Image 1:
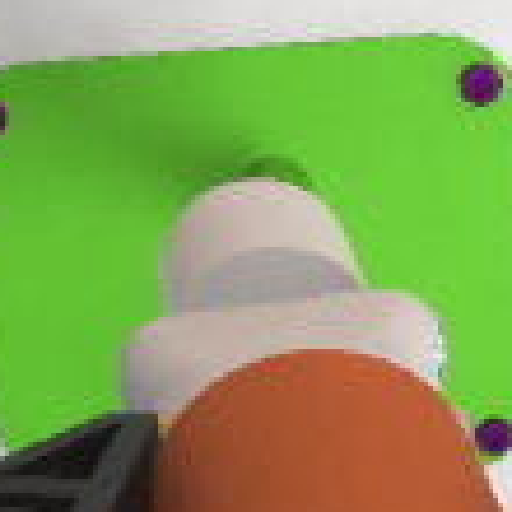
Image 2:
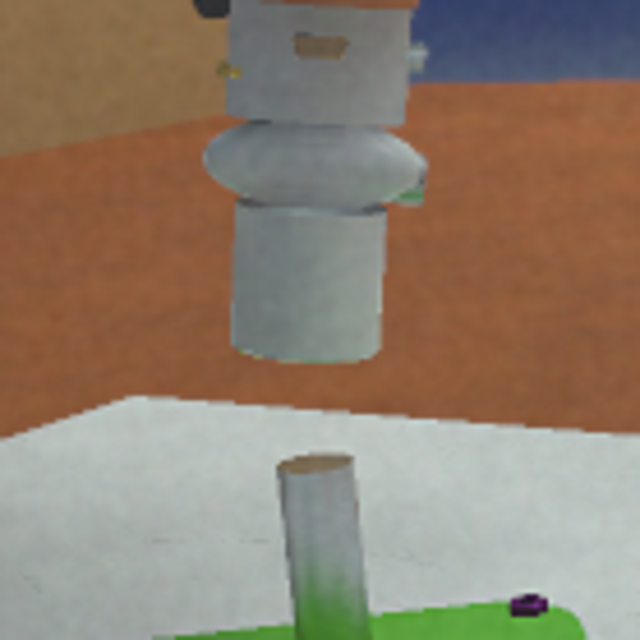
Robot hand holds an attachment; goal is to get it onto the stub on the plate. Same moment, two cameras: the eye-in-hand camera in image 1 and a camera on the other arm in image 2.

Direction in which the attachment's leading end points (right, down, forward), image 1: [-0.15, -0.27, 0.95]
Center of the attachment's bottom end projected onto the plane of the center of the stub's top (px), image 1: [261, 220]
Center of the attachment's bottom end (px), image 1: [254, 268]
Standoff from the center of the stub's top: 12.1 mm
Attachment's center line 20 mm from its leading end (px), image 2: [312, 169]
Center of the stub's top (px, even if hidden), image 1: [264, 274]
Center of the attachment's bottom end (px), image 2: [304, 347]
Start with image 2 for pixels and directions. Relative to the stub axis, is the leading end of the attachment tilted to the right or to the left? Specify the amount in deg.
9° left
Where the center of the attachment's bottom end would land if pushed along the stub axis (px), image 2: [315, 450]
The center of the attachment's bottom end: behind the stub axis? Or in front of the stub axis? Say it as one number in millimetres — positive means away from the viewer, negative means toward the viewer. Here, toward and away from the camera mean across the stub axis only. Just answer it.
5.7
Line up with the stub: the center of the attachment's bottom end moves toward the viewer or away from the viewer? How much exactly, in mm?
5.7 mm toward
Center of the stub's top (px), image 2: [314, 463]
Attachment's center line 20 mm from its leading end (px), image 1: [279, 369]
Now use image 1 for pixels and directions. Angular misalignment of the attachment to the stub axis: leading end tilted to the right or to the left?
Left
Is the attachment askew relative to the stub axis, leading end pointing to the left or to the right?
Left
